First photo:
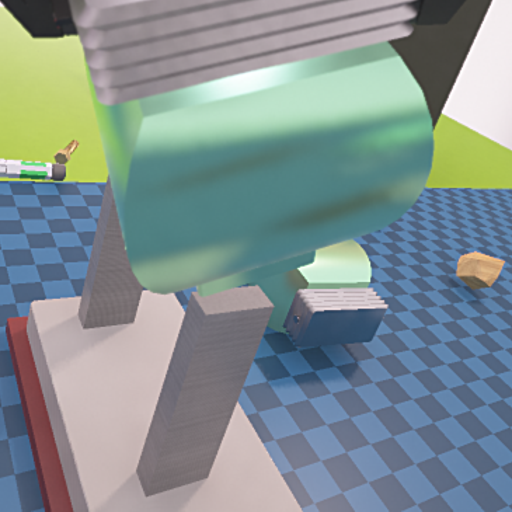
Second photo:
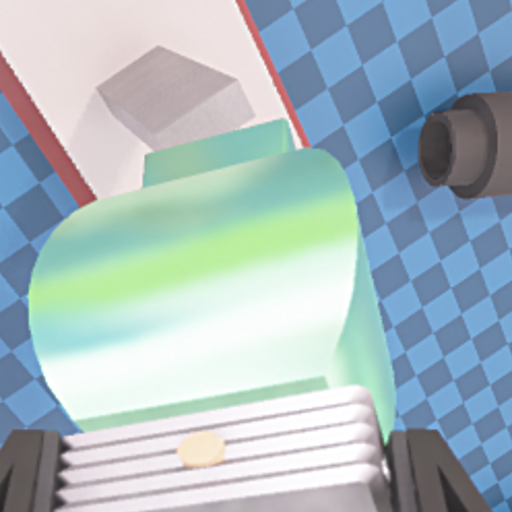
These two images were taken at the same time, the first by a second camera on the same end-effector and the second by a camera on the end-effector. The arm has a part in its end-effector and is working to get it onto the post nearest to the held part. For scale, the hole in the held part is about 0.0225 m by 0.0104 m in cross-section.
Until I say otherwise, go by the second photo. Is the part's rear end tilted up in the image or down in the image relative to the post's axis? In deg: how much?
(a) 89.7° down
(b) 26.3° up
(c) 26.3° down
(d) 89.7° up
c
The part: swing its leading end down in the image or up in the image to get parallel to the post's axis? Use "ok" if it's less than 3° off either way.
Down
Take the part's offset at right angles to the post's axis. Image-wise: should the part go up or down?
Up
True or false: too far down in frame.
True
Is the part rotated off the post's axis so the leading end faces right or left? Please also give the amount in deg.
Right, 16.1°
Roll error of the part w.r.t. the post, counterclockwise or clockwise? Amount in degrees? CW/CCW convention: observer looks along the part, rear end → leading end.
Clockwise, 7.6°
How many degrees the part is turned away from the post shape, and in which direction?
7.6° clockwise
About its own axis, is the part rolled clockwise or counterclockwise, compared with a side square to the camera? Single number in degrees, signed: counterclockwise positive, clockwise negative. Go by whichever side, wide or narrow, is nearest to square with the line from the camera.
16.8
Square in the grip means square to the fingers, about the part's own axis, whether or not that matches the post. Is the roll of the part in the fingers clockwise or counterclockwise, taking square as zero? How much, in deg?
Counterclockwise, 17.0°
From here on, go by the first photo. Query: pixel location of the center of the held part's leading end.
(247, 251)
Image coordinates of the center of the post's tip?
(233, 299)
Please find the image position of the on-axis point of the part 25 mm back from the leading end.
(245, 187)
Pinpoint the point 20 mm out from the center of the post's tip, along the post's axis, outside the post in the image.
(255, 235)
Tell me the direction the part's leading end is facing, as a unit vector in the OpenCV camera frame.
[0.03, 0.65, 0.76]
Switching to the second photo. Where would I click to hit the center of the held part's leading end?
(225, 168)
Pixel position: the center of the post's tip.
(206, 125)
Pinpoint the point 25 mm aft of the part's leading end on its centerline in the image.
(226, 261)
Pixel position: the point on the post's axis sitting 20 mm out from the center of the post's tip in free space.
(237, 145)
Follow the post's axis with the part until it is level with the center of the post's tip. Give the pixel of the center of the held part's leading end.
(199, 149)
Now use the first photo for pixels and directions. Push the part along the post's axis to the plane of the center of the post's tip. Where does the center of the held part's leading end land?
(227, 309)
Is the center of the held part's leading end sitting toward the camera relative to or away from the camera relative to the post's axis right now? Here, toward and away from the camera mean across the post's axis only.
Toward
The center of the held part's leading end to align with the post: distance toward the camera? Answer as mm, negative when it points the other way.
-5.1
